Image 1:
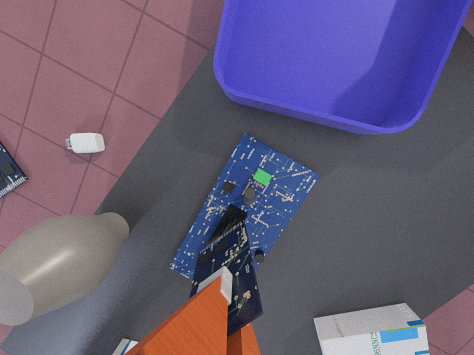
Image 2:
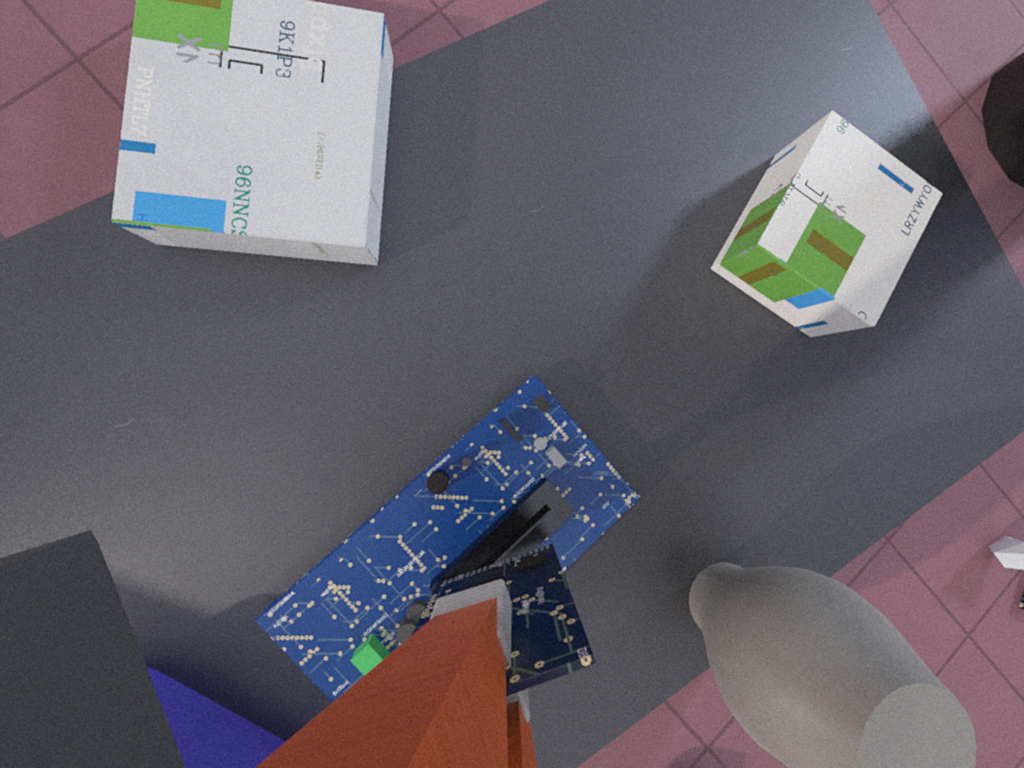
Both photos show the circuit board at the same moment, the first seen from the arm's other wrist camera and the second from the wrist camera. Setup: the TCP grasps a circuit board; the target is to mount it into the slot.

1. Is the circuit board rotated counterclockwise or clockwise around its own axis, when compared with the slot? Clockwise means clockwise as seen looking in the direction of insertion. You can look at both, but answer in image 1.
clockwise
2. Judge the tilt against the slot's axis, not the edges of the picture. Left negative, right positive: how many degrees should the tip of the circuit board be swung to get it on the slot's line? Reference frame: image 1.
8°
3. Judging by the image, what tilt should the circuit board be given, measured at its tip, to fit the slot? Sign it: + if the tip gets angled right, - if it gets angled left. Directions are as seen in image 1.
8°
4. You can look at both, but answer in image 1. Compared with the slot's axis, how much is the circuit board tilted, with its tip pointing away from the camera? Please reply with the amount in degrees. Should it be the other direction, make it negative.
0
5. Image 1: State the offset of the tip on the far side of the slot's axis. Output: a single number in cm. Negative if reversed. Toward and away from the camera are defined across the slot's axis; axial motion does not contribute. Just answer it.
-0.51
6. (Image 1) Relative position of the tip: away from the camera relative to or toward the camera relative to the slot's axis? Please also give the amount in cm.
0.51 cm toward
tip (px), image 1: (221, 236)
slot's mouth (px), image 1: (220, 240)
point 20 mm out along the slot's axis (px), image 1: (215, 257)
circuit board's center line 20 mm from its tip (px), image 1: (220, 254)
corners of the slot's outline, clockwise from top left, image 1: (232, 217), (235, 219), (209, 262), (206, 260)
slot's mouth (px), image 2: (504, 549)
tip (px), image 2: (496, 565)
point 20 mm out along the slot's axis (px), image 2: (510, 575)
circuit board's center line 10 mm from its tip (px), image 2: (494, 576)
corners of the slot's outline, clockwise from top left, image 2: (455, 590), (546, 505), (550, 510), (460, 595)
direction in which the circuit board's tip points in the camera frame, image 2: [-0.01, 0.13, 0.99]
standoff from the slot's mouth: 0.28 cm
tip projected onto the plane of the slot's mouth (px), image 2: (495, 562)
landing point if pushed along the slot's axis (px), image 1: (222, 234)
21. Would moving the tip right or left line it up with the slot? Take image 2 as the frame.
right
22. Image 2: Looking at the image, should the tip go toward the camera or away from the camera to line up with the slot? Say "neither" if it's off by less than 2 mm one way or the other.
toward
